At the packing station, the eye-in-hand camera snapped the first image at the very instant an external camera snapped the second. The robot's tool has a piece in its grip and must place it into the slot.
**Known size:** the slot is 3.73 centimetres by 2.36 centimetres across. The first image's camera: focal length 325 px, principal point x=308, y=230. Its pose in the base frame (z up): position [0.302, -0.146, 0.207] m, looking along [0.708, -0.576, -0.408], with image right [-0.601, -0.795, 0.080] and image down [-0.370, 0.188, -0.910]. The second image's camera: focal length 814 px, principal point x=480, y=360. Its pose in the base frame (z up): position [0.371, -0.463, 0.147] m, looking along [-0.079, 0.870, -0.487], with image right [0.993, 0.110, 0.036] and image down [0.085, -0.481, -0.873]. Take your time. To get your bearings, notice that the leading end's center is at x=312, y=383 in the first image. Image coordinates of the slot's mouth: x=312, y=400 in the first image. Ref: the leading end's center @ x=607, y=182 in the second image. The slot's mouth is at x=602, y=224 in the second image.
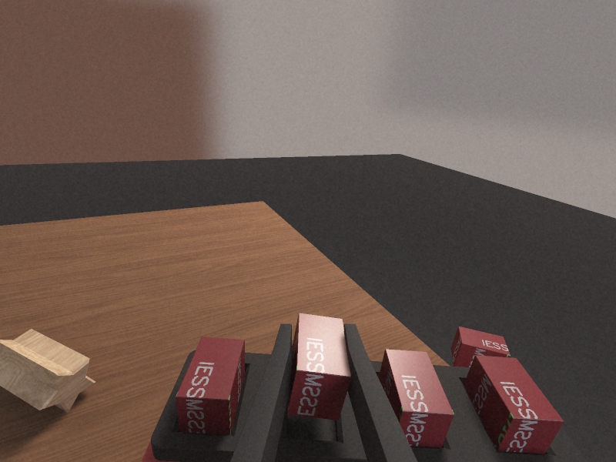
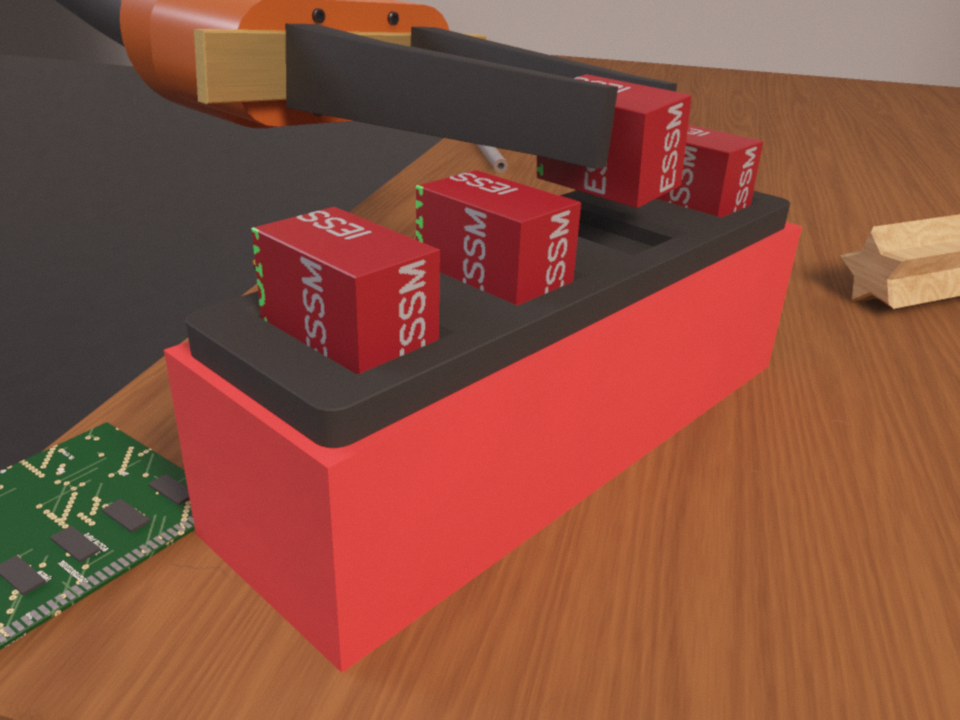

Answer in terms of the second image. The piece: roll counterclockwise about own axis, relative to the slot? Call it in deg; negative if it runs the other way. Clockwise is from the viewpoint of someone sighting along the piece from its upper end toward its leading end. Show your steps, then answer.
Across its leading end, its midline runs from x=559, y=168 to x=659, y=197
Matched to the slot, that would run from x=560, y=168 to x=659, y=197
So it's rolled about 0°
Final answer: 0
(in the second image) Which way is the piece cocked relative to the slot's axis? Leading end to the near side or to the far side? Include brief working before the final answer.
Leading end at x=607, y=182
10 mm back along its center line: x=609, y=149
If it were straight, that would be at x=611, y=148
The difference has a component of 0.7 px to the near side
At about 0.87 px/mm, that's 0.7 / 0.87 = 0.8 mm
Its upper end leans asin(0.8 / 10) = 5° that way, so its leading end points to the far side
Final answer: far side
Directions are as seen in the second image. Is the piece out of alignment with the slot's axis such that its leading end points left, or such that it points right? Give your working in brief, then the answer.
Leading end at x=607, y=182
10 mm back along its center line: x=609, y=149
If it were straight, that would be at x=611, y=148
The difference has a component of 1.6 px left
At about 3.48 px/mm, that's 1.6 / 3.48 = 0.5 mm
Its upper end leans asin(0.5 / 10) = 3° that way, so its leading end points right
Final answer: right
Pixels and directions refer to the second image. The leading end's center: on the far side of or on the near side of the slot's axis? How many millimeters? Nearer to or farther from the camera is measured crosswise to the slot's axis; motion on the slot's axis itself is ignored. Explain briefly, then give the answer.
The second image: leading end at x=607, y=182, slot at x=602, y=224
The first image: leading end at x=312, y=383, slot at x=312, y=400
Let g be the gap along the axis, d the offset away from the second image's camera, and s the offset to the right in the second image
s ≈ 0.0 mm
In the second image it looks 12.5 mm out along the axis: 0.94 g + 0.33 d = 12.5
In the first image it looks -1.0 mm across the axis (right is positive): -0.76 d - 0.65 s = -1.0
Solving: g = 12.8 mm, d = 1.3 mm
Final answer: 1.3 mm to the far side
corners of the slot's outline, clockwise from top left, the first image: x=290, y=369, x=333, y=371, x=338, y=438, x=286, y=435
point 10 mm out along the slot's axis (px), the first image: x=314, y=385
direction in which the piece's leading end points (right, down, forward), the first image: [-0.17, 0.90, 0.40]
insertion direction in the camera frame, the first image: [-0.08, 0.91, 0.41]
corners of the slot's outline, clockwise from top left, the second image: x=530, y=217, x=577, y=201, x=676, y=232, x=631, y=251
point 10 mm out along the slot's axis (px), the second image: x=606, y=192
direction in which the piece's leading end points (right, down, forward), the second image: [0.02, 0.84, 0.54]
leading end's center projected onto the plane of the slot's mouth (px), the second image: x=602, y=223
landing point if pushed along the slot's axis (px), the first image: x=310, y=401
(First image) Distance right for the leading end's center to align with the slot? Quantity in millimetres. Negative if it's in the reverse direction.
1.0
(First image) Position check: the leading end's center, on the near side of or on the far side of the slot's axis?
near side
